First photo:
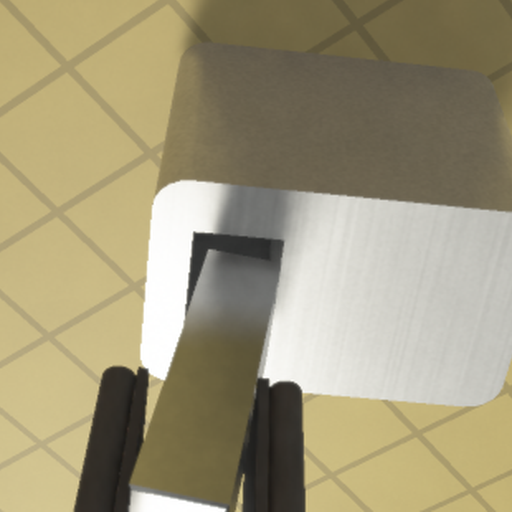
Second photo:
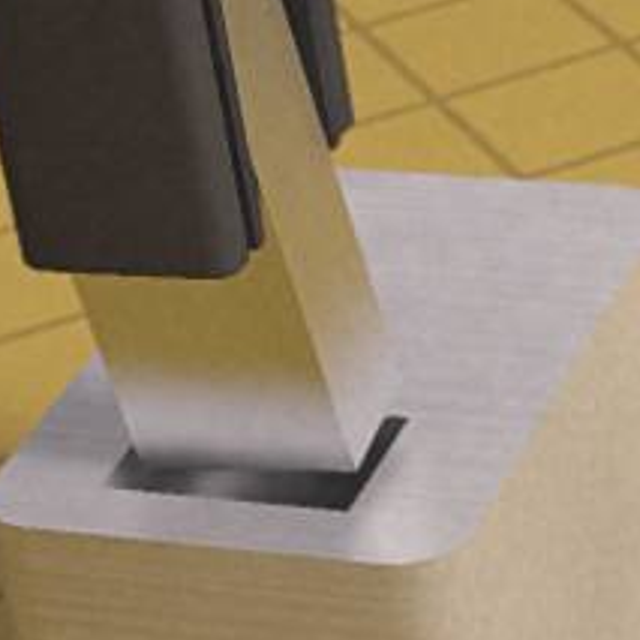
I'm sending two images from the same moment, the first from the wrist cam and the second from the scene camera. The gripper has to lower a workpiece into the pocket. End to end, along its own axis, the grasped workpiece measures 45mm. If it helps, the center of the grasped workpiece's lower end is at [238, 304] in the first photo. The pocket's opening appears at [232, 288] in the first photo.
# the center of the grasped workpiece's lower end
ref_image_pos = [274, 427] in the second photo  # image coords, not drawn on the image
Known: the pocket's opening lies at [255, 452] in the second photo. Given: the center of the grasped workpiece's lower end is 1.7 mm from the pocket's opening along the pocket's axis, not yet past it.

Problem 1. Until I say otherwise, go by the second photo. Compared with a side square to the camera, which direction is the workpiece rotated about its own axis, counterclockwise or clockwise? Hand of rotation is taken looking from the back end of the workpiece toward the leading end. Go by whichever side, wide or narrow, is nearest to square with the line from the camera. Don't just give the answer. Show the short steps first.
Across its leading end, its midline runs from [174, 426] to [376, 428]
Square to the camera, that would run from [168, 464] to [379, 390]
So it's rolled about 32° clockwise
=> clockwise

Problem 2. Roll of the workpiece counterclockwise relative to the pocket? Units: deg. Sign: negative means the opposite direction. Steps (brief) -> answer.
Across its leading end, its midline runs from [174, 426] to [376, 428]
Matched to the pocket, that would run from [174, 426] to [376, 428]
So it's rolled about 0°
=> 0

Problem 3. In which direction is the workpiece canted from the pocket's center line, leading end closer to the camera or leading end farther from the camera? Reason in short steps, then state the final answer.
If it were straight, the workpiece would be seen about 59° from end-on
It's seen about 55° from end-on
Its back end leans 59 - 55 = 4° closer to the camera, so its leading end points farther from the camera
=> farther

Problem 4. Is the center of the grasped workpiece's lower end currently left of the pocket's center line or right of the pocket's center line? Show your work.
Leading end at [274, 427], pocket at [255, 452]
Gap along the axis ≈ 1.7 mm
Pushed straight in, it lands at [277, 445]
Its miss has a component of 22.6 px right
Scale that way ≈ 12.78 px/mm
Offset = 22.6 / 12.78 = 1.8 mm
=> right

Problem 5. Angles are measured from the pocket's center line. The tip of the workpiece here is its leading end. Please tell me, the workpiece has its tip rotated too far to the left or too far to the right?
Too far to the right.
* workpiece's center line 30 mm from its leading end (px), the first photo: [198, 455]
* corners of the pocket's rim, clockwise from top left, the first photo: [192, 231], [284, 240], [268, 342], [182, 334]
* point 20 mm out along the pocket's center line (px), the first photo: [225, 393]
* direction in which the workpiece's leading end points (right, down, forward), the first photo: [0.13, -0.35, 0.93]
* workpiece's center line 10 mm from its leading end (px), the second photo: [239, 326]
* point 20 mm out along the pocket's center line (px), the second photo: [218, 228]
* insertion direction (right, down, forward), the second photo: [0.14, 0.85, 0.51]
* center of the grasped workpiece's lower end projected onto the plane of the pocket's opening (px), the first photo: [239, 296]

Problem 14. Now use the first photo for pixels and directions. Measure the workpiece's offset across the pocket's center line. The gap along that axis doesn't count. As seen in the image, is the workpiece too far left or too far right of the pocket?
Too far right

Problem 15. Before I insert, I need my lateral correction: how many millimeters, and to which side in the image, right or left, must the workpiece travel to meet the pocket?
1.1 mm, left
